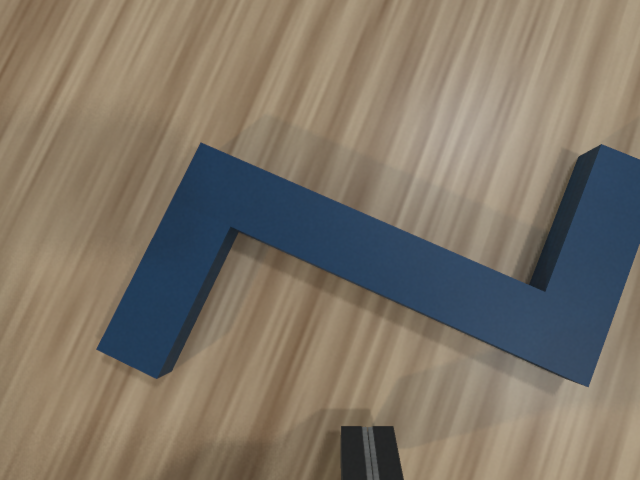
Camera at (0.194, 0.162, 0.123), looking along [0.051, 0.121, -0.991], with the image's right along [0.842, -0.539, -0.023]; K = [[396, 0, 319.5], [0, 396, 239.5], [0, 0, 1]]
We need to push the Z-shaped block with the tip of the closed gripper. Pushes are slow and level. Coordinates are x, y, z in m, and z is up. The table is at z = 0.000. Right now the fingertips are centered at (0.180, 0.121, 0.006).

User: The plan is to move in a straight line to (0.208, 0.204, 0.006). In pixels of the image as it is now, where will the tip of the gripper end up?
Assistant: (293, 149)

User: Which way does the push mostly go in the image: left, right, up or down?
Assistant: up

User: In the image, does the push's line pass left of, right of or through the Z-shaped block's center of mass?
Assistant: Left of it

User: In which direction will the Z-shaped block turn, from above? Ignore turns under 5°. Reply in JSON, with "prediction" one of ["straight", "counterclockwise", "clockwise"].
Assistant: {"prediction": "clockwise"}
